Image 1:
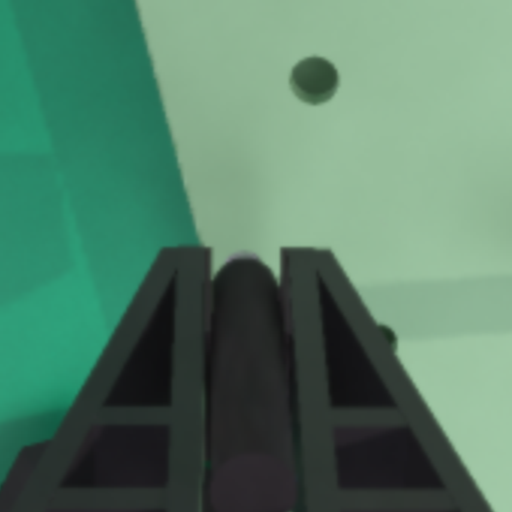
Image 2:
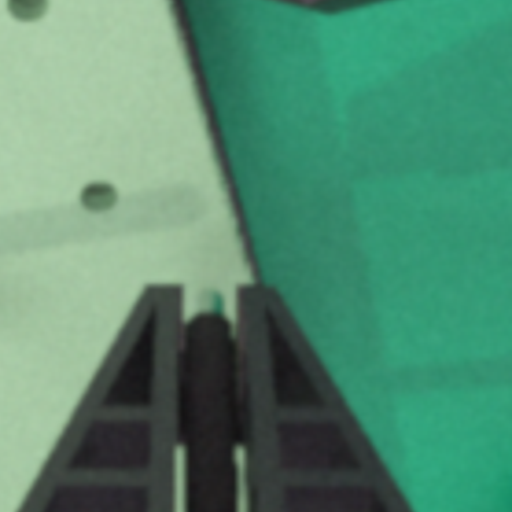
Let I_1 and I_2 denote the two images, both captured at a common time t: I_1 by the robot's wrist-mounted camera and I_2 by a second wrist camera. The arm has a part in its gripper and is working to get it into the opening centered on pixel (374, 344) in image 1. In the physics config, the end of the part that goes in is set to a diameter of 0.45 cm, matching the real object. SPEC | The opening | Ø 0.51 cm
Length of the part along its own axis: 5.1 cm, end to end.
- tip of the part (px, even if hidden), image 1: (243, 267)
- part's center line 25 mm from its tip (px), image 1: (247, 360)
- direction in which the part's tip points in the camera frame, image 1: [-0.01, -0.39, 0.92]
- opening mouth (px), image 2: (98, 197)
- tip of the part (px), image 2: (208, 296)
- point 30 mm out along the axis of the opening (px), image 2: (109, 349)
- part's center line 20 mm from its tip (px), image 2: (209, 405)
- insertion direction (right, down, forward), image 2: [-0.10, -0.69, 0.72]
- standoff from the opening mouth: 8.0 mm
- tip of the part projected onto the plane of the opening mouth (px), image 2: (202, 259)
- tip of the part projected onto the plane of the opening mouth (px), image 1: (249, 240)
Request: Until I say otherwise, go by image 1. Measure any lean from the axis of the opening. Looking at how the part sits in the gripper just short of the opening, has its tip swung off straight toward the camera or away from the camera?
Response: Its tip has swung 2.4° away from the camera.
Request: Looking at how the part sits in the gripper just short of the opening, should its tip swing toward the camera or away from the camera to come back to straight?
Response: Its tip should swing 2.4° toward the camera.
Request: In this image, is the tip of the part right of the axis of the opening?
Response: no
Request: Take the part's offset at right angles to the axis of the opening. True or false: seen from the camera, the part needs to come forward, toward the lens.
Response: False
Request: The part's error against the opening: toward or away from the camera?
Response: Toward
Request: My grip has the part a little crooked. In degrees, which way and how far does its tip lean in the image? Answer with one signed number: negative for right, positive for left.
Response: 5.4°
